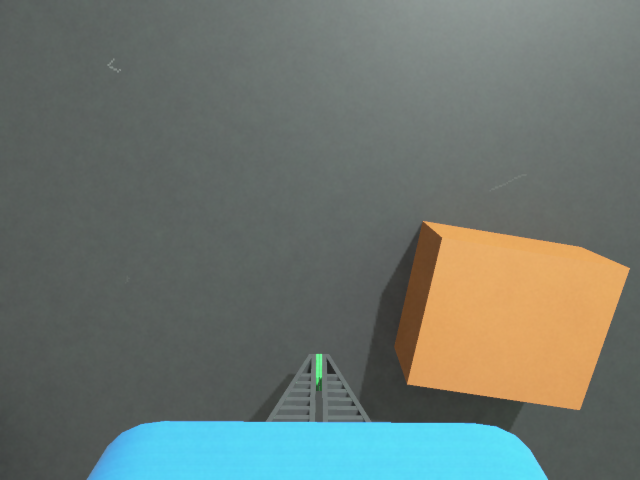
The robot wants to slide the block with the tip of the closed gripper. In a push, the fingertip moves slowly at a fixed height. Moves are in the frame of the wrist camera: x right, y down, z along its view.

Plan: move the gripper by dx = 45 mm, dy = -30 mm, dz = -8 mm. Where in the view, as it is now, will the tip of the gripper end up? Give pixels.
(438, 284)

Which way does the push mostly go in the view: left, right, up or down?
right

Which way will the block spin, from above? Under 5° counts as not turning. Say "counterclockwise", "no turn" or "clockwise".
clockwise

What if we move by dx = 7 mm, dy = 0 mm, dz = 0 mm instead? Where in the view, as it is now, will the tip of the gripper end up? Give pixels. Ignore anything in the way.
(336, 360)

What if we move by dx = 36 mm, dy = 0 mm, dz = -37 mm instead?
(438, 395)

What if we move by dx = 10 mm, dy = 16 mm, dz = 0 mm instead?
(344, 400)
